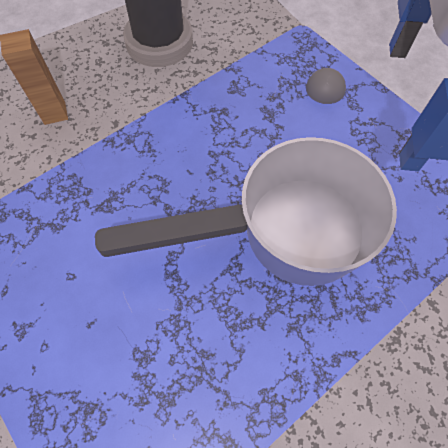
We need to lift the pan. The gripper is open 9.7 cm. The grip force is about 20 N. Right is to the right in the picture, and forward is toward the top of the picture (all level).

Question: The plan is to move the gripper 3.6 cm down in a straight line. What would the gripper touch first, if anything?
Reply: Nothing
